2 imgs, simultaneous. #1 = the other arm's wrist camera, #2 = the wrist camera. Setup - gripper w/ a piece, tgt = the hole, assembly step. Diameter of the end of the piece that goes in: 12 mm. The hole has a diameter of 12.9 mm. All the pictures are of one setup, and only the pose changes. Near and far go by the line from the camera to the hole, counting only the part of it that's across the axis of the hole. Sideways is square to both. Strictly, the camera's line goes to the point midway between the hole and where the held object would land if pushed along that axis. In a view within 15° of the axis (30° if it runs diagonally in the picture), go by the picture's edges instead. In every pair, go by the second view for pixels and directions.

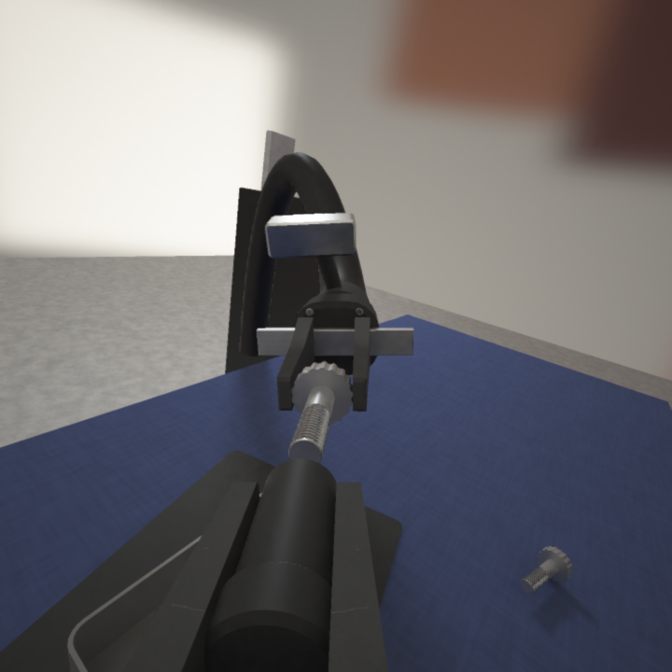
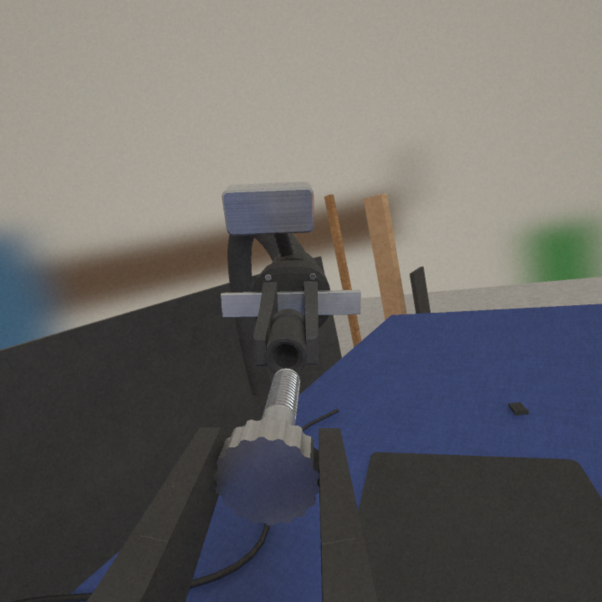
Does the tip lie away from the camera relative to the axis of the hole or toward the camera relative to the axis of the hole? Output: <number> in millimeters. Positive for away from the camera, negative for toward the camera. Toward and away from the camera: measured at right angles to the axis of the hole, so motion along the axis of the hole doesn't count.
1.3

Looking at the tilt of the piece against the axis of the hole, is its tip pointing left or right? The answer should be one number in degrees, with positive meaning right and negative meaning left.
3

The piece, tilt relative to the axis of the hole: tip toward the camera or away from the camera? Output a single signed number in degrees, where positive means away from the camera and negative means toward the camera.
0

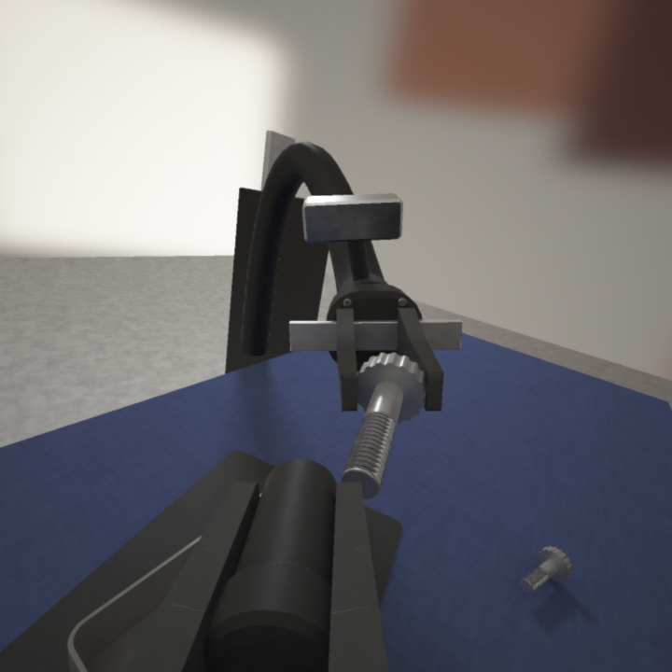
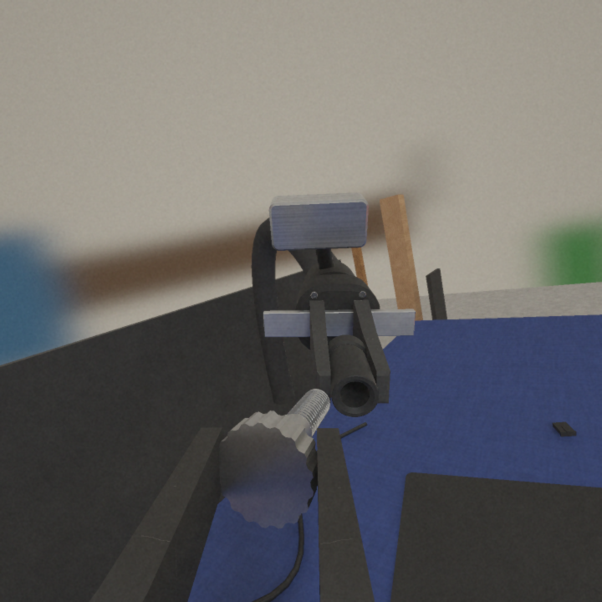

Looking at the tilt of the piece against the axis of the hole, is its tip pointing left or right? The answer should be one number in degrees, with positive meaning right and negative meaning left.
15

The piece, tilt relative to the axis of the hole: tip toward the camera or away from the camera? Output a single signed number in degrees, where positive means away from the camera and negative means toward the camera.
13

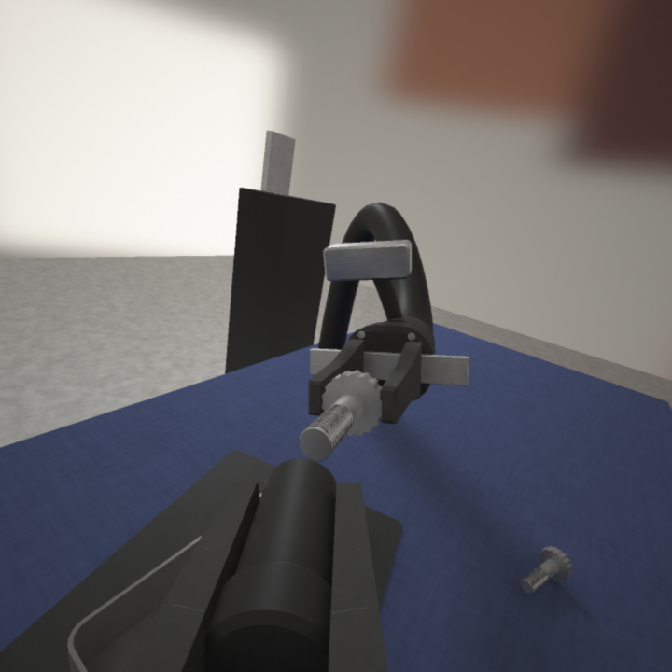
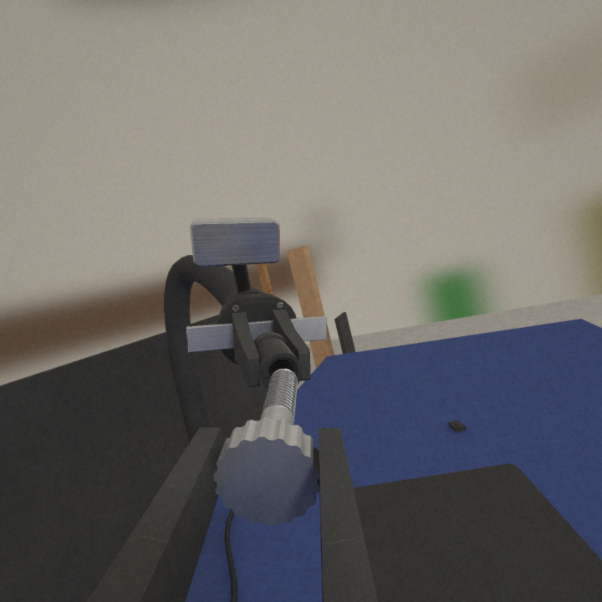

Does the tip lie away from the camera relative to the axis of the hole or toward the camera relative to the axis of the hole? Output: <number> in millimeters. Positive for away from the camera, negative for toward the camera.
-3.8

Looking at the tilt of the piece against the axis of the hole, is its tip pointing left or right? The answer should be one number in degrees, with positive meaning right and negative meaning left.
18

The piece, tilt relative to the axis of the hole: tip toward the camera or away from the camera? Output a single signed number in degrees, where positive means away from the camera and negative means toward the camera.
-1

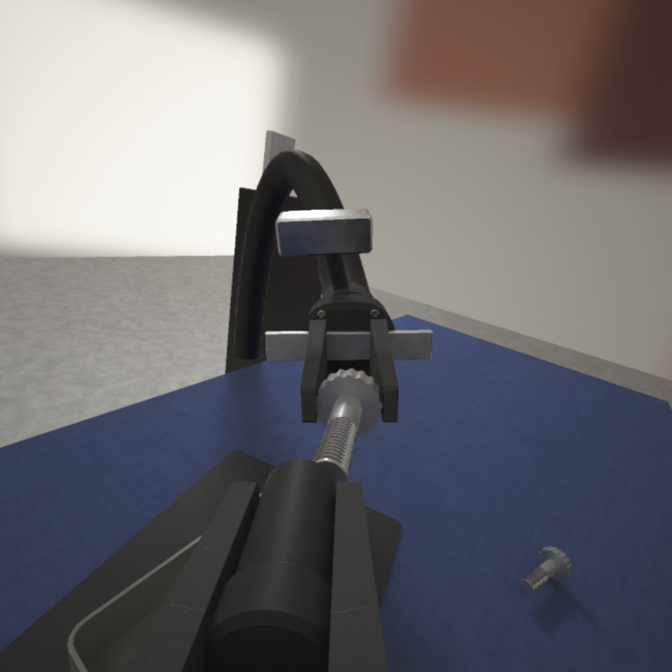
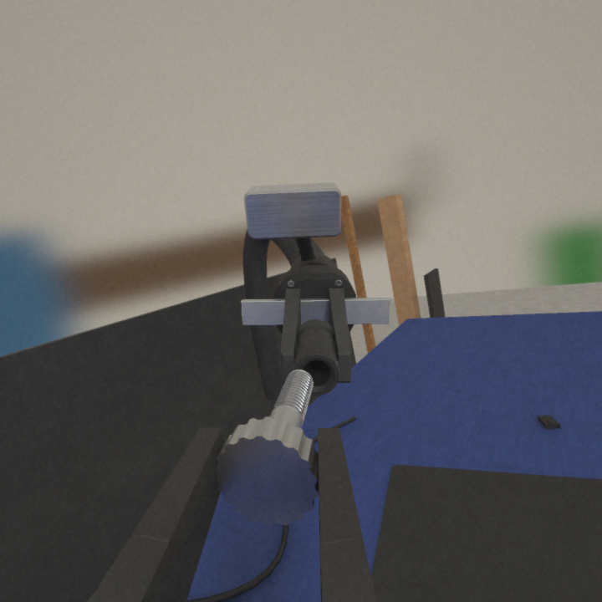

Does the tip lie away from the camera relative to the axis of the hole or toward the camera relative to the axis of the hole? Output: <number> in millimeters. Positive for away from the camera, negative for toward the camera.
0.1

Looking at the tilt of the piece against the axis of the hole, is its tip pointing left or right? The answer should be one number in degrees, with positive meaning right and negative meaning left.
8

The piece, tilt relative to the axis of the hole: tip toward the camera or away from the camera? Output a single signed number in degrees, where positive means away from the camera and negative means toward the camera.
0

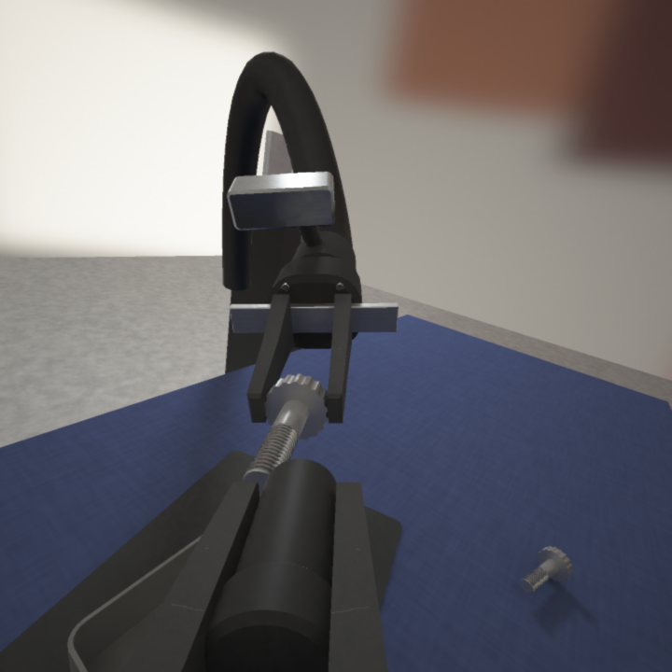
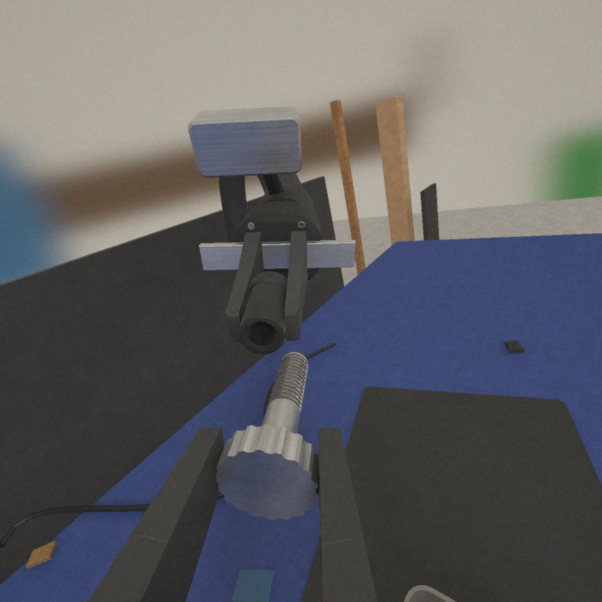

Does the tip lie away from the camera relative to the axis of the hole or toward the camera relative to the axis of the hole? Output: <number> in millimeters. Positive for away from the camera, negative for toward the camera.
4.0

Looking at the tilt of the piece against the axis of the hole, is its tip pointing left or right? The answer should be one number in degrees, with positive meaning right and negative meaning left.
7

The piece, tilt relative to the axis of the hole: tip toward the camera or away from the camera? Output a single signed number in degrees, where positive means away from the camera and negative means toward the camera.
2

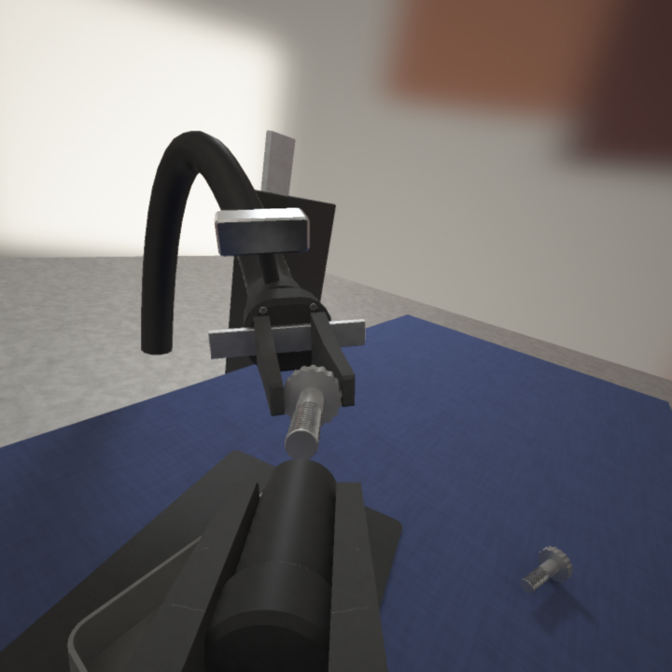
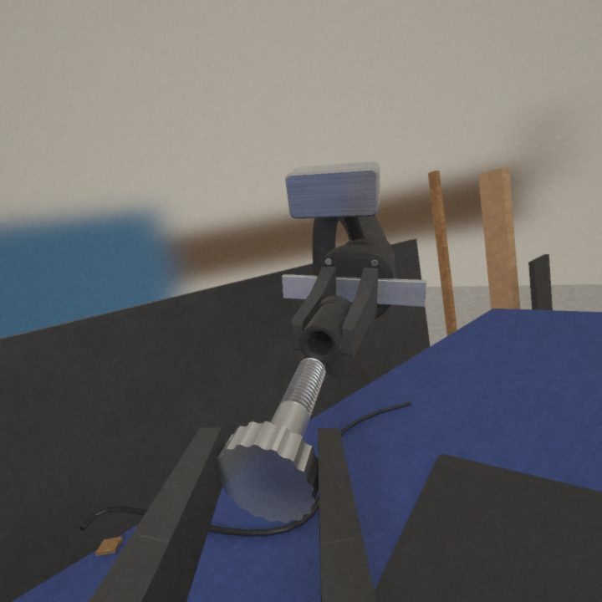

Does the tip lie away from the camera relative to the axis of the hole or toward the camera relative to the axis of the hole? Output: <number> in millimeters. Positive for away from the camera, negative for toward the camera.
-1.3

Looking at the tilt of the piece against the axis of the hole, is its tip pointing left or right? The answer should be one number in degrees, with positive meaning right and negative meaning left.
-3

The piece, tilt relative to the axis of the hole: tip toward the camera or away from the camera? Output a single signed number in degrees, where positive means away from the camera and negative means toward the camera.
-4
